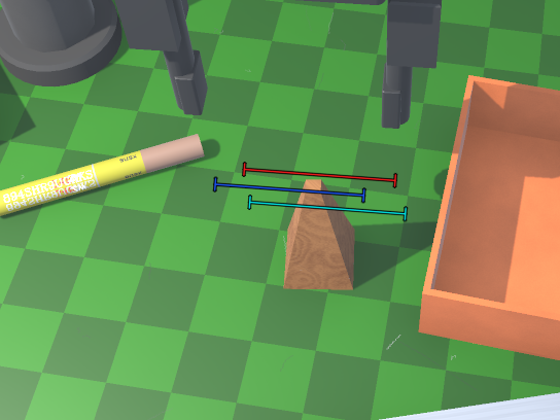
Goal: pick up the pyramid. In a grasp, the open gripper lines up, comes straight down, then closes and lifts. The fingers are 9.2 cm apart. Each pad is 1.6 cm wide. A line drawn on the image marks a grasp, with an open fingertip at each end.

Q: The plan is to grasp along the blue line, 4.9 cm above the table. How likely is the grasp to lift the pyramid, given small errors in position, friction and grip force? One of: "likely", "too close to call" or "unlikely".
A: unlikely
